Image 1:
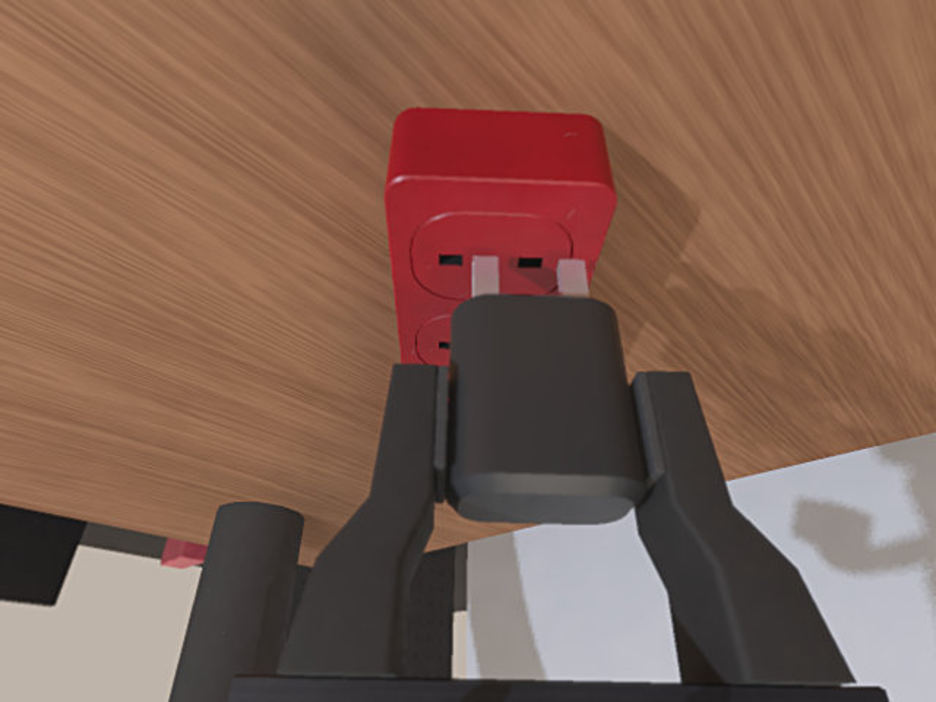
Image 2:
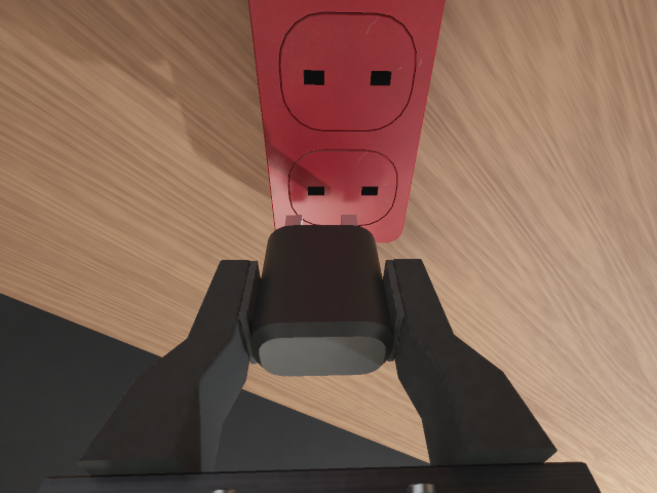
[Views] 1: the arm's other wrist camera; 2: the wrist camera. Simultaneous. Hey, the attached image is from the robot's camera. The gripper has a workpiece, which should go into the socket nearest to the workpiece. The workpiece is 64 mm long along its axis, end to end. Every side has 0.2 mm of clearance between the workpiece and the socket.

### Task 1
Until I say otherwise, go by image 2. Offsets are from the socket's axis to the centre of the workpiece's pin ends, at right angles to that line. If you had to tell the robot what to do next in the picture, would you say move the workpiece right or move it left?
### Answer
I'd say move it right.
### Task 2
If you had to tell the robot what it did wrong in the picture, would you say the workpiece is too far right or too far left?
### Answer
I'd say it's too far left.
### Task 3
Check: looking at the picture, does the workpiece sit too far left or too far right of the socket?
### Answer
Too far left
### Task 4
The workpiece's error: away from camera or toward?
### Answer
Away from the camera.
